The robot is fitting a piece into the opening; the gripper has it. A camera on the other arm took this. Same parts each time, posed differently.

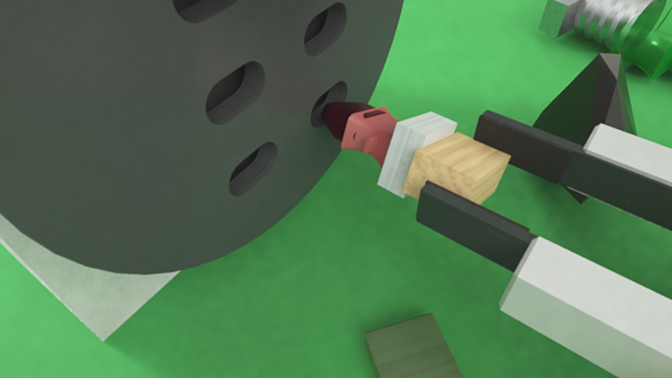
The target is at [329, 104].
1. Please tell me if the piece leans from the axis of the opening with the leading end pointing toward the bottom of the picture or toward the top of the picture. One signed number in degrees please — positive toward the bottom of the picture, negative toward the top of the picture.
-1

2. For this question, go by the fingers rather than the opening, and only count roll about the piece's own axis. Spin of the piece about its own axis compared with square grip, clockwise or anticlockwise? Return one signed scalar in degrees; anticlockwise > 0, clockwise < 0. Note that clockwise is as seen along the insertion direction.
-25

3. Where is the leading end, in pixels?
[331, 111]

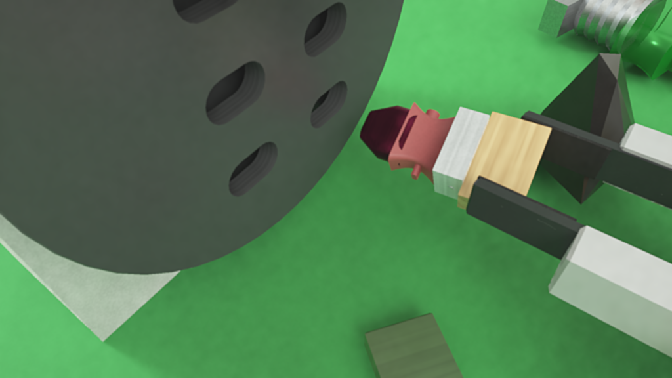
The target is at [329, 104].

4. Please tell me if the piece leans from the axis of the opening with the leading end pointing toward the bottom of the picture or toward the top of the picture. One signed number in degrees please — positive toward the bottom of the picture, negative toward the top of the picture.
6

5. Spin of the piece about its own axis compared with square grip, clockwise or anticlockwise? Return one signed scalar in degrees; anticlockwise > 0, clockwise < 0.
25

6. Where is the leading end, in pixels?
[366, 124]
